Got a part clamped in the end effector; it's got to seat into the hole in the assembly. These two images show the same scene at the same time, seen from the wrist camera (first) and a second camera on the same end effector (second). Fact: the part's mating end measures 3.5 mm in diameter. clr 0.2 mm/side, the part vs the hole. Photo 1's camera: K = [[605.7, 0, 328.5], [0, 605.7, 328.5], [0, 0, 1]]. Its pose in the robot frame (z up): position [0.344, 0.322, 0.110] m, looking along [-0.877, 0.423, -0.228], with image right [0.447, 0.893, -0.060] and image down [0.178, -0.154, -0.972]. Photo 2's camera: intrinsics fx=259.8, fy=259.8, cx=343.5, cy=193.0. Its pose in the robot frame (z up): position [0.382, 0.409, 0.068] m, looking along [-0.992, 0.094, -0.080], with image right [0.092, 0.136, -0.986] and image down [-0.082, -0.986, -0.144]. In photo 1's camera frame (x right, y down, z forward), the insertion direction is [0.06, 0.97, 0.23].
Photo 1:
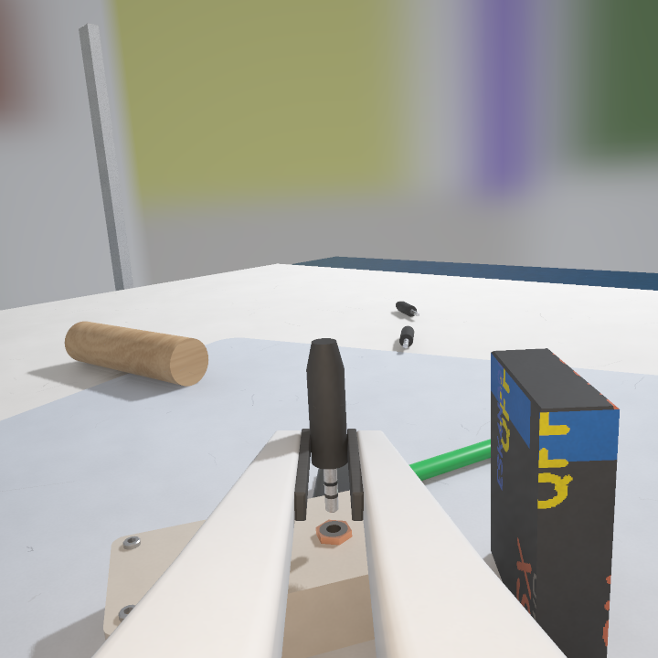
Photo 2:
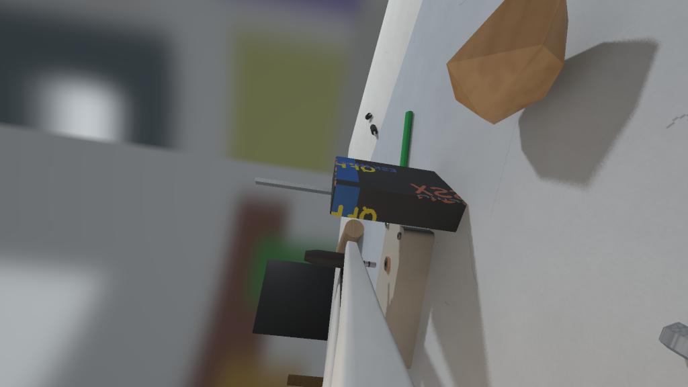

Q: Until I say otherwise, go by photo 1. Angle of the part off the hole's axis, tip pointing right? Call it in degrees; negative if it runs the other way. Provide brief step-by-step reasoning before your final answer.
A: Tip at (332, 510)
30 mm back along its center line: (326, 402)
If it were straight, that would be at (325, 401)
The difference has a component of 1.8 px right
At about 4.0 px/mm, that's 1.8 / 4.0 = 0.4 mm
Its back end leans asin(0.4 / 30) = 1° that way, so its tip points left
=> -1
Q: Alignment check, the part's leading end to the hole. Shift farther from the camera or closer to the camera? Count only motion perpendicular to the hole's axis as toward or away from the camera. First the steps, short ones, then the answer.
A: Photo 1: tip at (332, 510), hole at (333, 528)
Photo 2: tip at (375, 265), hole at (385, 263)
Let g be the gap along the axis, d the offset away from photo 1's camera, and s the offset to the right in photo 1
s ≈ -0.1 mm
In photo 1 it looks 4.6 mm out along the axis: 0.85 g + 0.52 d = 4.6
In photo 2 it looks 1.5 mm across the axis (down is positive): -0.55 d - 0.83 s = 1.5
Solving: g = 7.0 mm, d = -2.6 mm
=> Farther
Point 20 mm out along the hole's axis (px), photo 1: (329, 460)
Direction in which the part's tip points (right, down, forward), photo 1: [0.05, 0.97, 0.23]
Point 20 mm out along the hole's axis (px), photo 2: (355, 260)
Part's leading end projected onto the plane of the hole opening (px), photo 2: (386, 266)
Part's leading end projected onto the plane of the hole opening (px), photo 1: (333, 534)
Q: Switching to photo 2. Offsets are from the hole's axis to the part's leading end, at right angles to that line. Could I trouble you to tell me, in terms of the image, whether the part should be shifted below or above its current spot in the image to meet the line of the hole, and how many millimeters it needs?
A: Above, 1.6 mm
